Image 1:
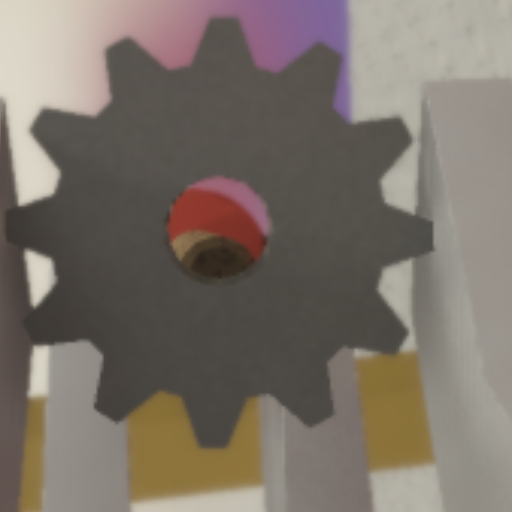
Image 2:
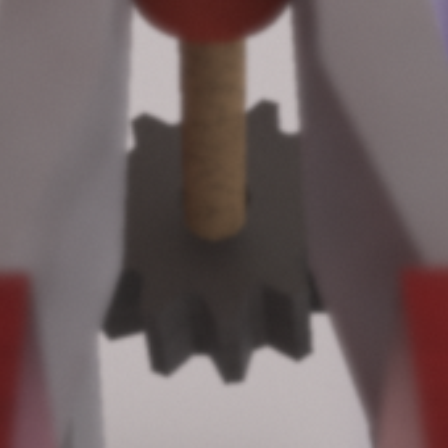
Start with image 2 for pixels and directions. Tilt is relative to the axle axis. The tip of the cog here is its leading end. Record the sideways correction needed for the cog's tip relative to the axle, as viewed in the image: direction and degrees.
Right, 4°

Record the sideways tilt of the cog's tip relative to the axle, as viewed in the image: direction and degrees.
Left, 4°

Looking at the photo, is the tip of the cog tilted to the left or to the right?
To the left.

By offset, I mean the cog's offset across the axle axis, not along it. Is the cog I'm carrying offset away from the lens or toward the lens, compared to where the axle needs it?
It's offset away from the lens.
